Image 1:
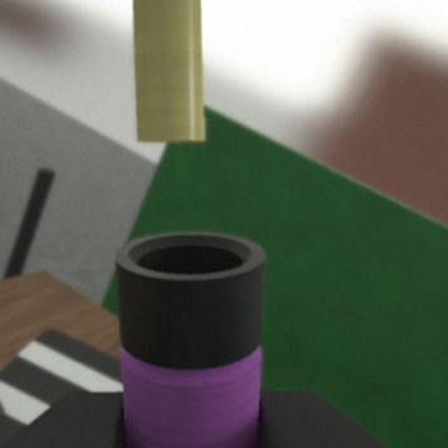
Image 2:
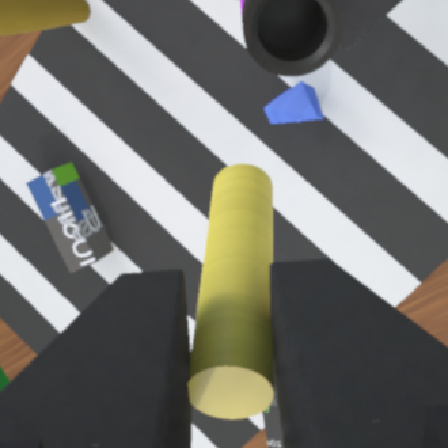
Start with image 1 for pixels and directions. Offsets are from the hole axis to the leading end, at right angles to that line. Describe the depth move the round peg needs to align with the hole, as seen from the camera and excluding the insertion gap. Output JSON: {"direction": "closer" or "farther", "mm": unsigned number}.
{"direction": "closer", "mm": 23.1}
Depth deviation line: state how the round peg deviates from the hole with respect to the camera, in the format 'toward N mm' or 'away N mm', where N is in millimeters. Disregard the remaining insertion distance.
away 23.1 mm
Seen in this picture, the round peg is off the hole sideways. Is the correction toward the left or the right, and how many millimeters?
Toward the right, 2.0 mm
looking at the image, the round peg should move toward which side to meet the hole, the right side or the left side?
the right side
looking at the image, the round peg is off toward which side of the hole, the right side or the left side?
the left side
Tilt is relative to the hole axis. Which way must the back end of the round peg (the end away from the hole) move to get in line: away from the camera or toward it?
Toward it
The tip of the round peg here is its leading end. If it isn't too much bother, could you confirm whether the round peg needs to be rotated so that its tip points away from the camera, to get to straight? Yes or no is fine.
Yes
